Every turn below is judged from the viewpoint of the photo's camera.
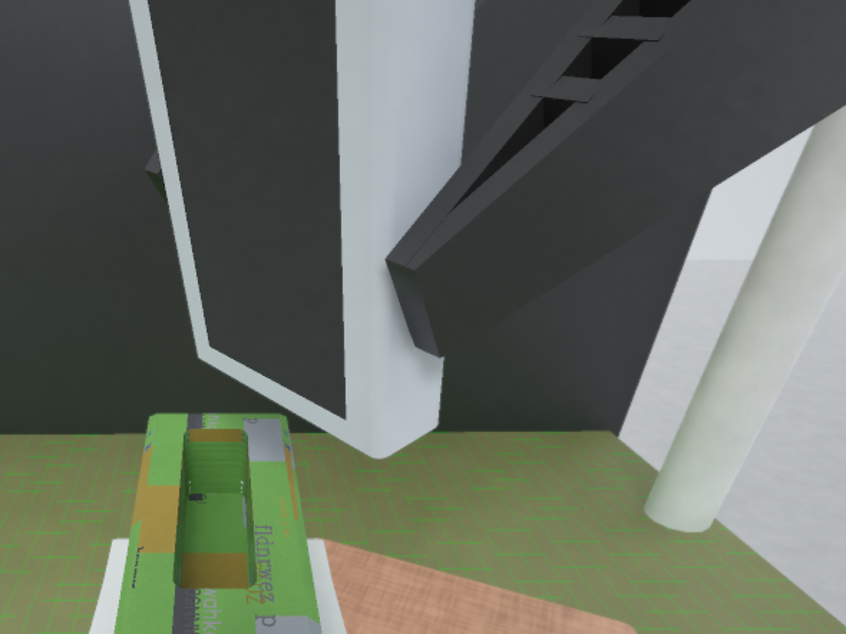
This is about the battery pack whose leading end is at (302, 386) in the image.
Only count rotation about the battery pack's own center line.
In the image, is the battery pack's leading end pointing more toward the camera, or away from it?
away
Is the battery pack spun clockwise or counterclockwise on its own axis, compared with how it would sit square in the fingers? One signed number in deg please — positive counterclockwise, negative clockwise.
0
